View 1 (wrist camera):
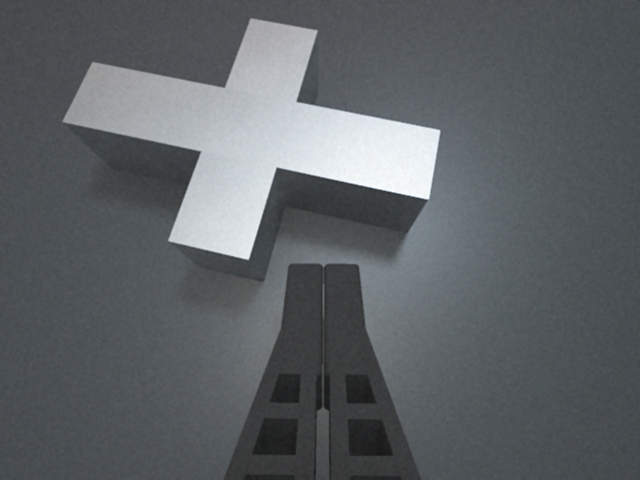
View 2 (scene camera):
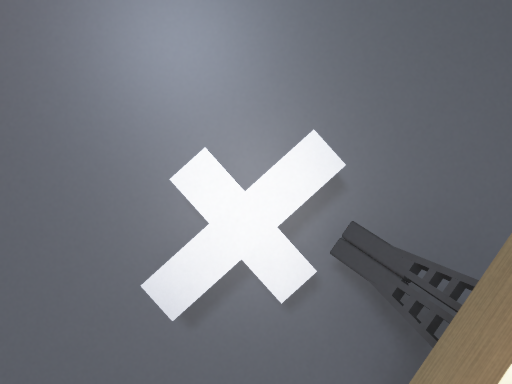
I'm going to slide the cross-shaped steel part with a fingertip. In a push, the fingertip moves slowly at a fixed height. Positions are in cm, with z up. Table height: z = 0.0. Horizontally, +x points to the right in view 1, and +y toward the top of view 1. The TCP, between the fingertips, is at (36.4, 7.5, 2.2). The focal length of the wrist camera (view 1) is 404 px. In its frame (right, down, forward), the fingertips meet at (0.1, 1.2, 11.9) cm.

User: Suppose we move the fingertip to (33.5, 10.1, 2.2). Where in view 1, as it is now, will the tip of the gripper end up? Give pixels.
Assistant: (229, 200)

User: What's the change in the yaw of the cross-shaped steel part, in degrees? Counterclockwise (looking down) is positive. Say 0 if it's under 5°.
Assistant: -23
